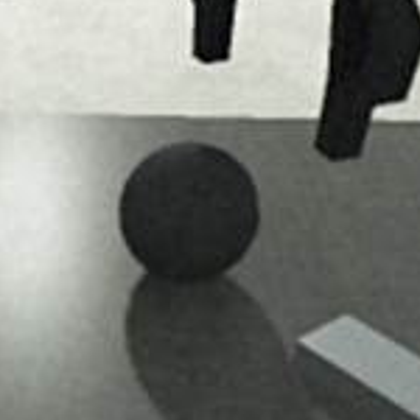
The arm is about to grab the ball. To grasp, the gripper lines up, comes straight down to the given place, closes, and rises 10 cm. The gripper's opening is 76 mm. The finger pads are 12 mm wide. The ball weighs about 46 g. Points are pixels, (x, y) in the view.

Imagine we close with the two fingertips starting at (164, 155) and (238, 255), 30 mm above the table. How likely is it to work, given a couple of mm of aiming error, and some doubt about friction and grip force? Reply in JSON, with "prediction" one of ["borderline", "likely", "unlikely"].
{"prediction": "likely"}
